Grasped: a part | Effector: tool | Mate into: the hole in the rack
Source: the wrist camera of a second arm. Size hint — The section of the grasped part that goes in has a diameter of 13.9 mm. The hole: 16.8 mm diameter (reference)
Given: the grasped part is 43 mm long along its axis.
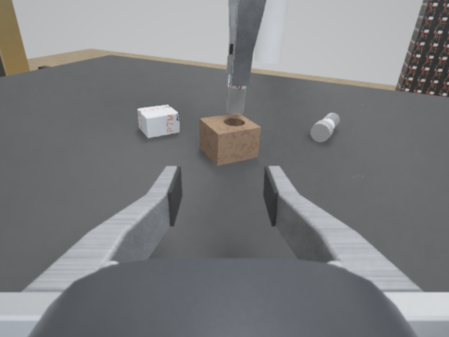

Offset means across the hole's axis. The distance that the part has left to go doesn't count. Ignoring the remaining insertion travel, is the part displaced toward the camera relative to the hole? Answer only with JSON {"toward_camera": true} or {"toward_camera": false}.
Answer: {"toward_camera": false}
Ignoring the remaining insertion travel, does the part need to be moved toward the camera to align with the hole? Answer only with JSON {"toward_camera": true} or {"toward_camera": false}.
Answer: {"toward_camera": true}
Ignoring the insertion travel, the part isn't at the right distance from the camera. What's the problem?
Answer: It's too far from the camera.
